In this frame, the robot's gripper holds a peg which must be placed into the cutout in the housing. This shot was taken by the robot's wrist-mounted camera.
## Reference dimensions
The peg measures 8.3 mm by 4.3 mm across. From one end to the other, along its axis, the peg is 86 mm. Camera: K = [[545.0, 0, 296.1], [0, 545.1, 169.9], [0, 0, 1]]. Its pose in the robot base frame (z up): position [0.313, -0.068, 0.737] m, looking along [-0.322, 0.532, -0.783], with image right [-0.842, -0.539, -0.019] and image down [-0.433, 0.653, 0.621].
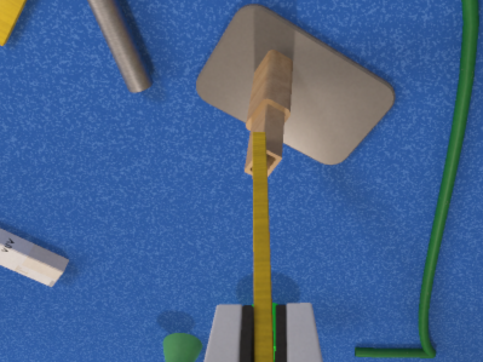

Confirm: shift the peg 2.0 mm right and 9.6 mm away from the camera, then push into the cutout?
Not yet. Swing the peg's rear end 5.4° left and 4.7° toward the camera, pivoting on its tip. Twist it 32.6° clockwise, as seen from its rear end. Then make that move, and push it straight in.

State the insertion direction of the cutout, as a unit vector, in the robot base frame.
[0.00, 0.00, -1.00]

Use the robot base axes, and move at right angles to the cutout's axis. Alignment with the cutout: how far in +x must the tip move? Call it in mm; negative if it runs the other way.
-5.8

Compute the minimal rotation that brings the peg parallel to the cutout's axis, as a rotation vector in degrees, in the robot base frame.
[2, 7, 0]

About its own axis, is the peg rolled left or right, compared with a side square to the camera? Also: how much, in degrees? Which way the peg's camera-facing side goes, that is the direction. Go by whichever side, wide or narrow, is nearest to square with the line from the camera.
Left, 1.5°
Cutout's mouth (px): (262, 164)
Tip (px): (259, 141)
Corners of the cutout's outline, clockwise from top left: (263, 152), (276, 159), (262, 176), (249, 170)
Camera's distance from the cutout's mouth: 18.2 cm
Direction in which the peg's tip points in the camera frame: [-0.06, -0.69, 0.72]

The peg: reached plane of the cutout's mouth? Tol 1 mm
Yes
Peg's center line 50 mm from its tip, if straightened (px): (244, 258)
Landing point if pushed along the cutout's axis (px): (259, 140)
